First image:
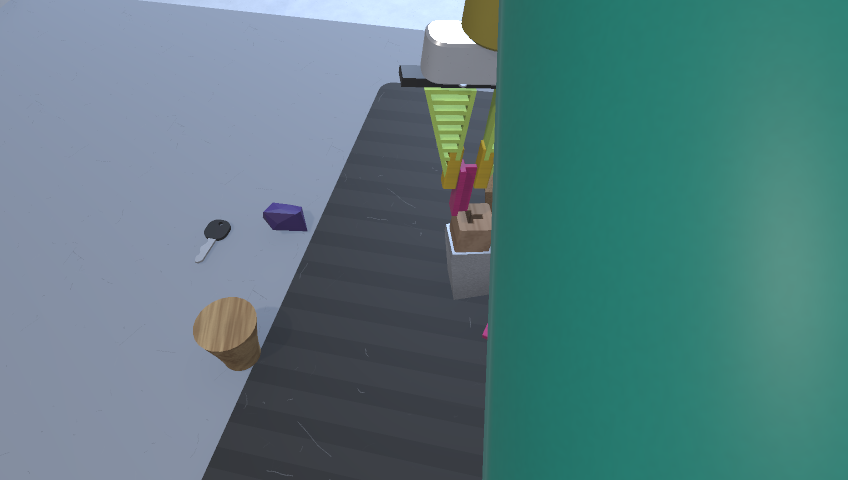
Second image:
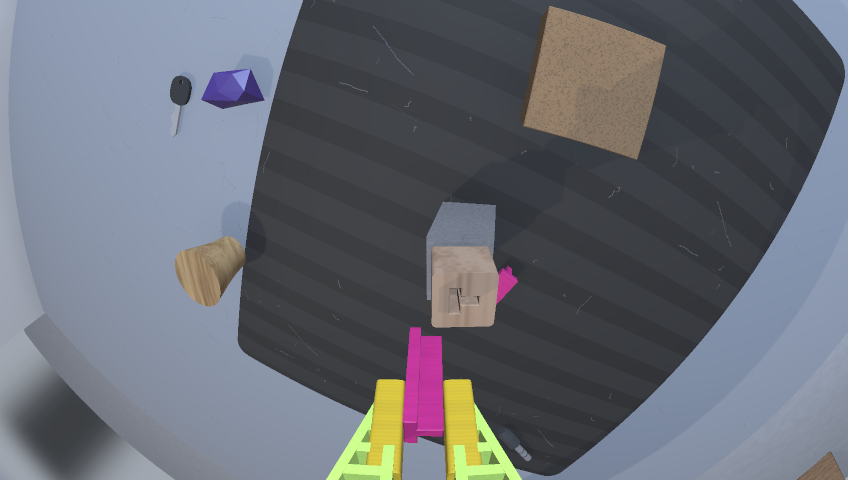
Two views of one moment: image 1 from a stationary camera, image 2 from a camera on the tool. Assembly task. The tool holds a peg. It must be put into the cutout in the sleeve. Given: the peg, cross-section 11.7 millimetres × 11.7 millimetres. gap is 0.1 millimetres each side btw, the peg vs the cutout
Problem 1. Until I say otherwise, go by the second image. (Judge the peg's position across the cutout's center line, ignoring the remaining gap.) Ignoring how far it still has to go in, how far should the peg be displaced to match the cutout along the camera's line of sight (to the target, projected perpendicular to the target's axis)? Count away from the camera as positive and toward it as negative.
-5.4 mm
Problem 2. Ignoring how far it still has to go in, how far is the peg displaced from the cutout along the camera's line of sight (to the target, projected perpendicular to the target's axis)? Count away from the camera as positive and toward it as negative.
+5.4 mm
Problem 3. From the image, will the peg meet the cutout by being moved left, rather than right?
No
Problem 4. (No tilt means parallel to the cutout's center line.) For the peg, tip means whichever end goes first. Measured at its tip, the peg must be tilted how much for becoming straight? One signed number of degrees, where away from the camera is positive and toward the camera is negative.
+2°
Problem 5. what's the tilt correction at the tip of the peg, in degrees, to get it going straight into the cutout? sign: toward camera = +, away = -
-2°
